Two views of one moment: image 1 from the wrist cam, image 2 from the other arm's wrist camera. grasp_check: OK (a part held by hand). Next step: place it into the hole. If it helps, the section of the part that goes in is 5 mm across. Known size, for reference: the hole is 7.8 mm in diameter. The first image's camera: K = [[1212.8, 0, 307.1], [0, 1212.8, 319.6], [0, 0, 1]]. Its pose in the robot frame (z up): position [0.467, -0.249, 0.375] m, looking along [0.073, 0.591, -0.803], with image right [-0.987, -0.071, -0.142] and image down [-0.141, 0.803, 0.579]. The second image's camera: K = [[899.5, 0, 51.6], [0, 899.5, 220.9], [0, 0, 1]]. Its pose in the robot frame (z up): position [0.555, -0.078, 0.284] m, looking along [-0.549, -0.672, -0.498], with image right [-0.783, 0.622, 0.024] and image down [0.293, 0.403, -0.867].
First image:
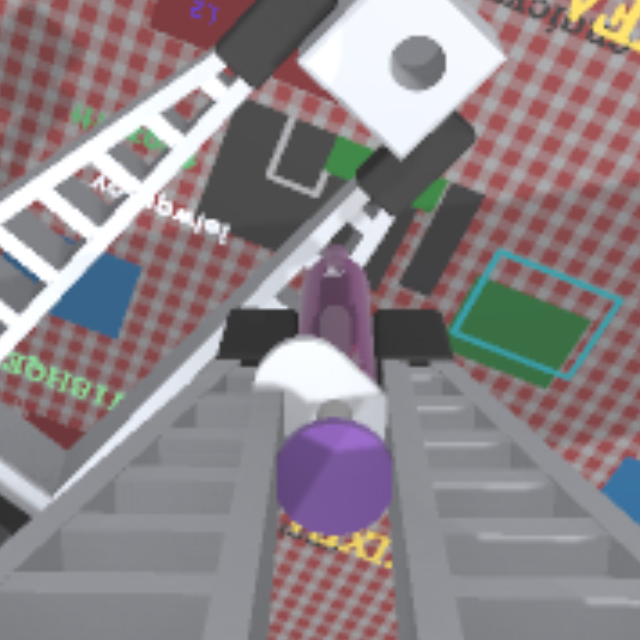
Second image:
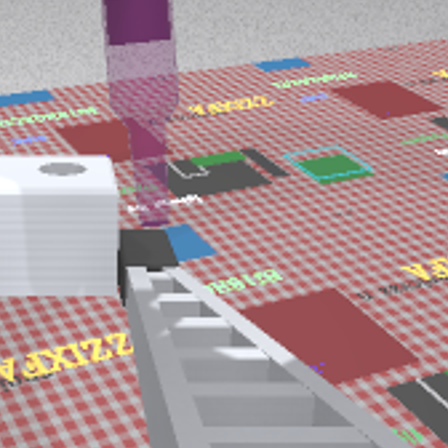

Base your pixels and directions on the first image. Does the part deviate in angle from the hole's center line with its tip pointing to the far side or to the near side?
Far side

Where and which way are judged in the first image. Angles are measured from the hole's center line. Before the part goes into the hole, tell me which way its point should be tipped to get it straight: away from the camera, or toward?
Toward

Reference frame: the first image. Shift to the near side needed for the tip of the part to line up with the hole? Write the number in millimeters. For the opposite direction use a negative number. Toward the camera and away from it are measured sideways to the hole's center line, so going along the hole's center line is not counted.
28.2

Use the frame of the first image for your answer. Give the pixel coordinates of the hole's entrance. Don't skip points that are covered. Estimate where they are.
(417, 63)

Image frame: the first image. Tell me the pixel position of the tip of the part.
(335, 257)

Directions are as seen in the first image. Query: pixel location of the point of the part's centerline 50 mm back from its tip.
(334, 374)

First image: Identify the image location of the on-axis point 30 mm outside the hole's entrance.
(430, 132)

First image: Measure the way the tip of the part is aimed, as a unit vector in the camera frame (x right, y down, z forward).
[0.02, -0.31, 0.95]

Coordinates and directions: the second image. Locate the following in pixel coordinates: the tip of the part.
(154, 223)

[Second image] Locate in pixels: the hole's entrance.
(62, 168)

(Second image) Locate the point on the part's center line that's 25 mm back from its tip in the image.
(139, 34)

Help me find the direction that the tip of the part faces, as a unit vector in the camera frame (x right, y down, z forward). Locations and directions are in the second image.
[0.10, 0.97, 0.21]

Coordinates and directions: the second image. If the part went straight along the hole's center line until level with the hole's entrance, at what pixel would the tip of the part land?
(154, 226)

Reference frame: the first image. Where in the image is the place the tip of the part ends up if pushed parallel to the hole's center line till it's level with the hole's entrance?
(335, 256)
